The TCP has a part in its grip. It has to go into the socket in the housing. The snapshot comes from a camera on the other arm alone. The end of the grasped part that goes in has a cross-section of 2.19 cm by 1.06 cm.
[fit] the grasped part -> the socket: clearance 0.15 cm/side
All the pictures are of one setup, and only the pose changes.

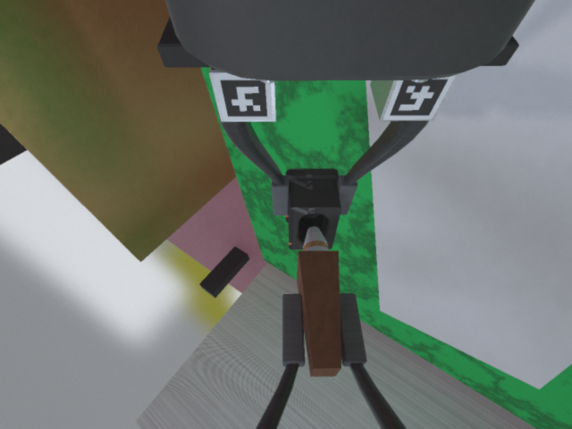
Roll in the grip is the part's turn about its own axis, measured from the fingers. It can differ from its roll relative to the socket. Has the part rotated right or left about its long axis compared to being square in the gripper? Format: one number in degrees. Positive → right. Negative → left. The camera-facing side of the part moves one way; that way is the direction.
0
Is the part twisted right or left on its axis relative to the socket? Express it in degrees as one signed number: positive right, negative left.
0
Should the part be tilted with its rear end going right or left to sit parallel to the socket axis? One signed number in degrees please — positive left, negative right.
0
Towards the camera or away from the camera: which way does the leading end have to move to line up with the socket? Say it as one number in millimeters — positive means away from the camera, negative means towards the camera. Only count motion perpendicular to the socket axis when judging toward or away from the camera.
0.0
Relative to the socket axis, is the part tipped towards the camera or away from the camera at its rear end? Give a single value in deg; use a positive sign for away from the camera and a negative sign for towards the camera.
0
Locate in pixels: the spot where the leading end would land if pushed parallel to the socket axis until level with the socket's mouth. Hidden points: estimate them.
(312, 230)
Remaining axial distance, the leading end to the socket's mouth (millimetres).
1.9 mm

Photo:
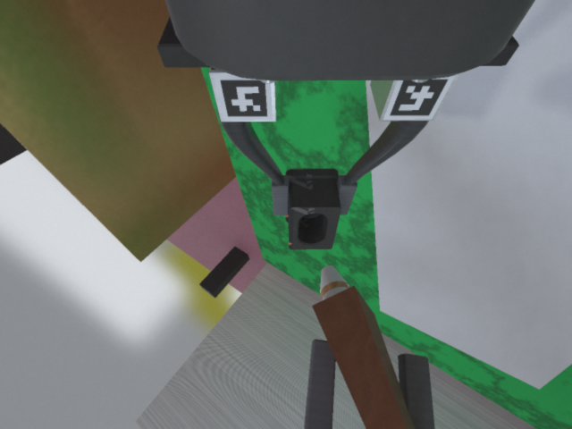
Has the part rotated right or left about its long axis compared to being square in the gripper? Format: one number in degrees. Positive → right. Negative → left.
-31
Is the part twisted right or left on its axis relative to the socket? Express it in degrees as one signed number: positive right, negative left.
-28
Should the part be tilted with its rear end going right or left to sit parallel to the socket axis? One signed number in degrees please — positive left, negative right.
+12
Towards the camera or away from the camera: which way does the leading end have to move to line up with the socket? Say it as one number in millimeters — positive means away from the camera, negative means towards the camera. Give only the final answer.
+2.3
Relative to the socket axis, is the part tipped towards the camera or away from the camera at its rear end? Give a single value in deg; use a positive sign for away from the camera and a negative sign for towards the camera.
-9
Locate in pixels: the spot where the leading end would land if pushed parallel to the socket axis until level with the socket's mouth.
(324, 226)
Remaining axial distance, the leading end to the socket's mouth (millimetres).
24.5 mm

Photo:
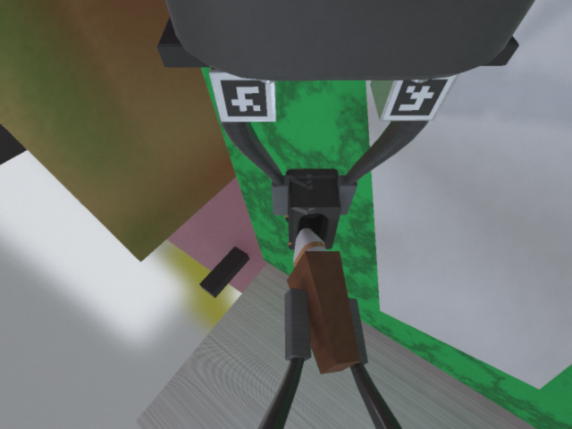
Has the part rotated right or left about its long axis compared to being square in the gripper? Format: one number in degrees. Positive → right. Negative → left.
-5
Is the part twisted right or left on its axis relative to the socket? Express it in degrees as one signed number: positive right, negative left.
+18
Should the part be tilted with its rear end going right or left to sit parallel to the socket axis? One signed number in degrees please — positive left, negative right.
+10
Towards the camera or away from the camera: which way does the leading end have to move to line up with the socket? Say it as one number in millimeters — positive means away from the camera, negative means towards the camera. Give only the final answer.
-2.3
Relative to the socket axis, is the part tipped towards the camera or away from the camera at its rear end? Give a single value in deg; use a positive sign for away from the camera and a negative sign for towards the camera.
+1
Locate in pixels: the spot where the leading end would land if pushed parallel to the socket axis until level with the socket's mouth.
(303, 233)
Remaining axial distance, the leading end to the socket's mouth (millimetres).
0.8 mm
